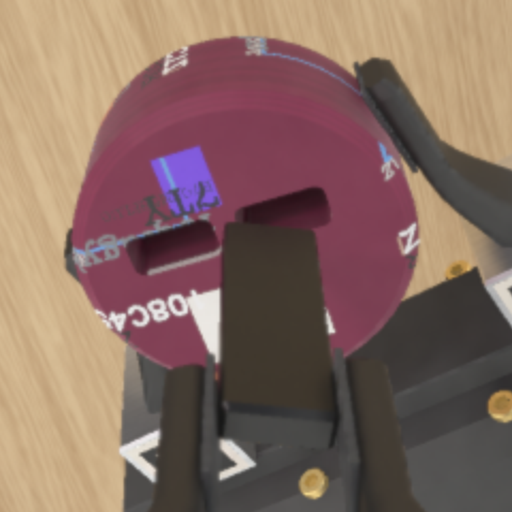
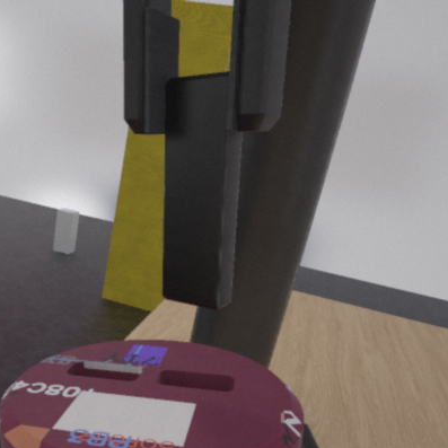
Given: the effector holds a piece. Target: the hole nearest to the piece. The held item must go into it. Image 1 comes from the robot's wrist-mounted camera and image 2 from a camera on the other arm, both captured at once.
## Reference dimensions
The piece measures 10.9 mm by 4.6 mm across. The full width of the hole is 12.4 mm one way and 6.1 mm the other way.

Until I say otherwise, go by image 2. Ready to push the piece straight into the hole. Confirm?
No. Roll the piece 25.2° counterclockwise, as seen from its tail end. Shift the piece 4 mm towards the camera. Then slide it straight in.
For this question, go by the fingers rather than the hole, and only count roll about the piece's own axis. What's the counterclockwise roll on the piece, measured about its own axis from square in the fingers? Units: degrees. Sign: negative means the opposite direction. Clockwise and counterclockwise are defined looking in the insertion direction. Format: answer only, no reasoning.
-10.0
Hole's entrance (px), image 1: (283, 216)
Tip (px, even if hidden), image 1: (268, 239)
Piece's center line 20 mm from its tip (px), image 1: (273, 342)
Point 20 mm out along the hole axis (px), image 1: (290, 305)
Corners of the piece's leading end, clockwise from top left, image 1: (229, 223), (309, 231), (305, 254), (226, 246)
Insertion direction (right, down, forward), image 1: [0.04, -0.50, 0.87]
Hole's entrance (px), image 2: (195, 380)
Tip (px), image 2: (195, 302)
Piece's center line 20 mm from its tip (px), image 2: (200, 172)
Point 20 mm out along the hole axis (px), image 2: (200, 257)
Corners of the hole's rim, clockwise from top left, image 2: (161, 369), (235, 376), (233, 392), (154, 384)
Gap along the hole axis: 12 mm
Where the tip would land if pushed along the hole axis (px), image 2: (192, 369)
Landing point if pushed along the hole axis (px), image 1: (265, 191)
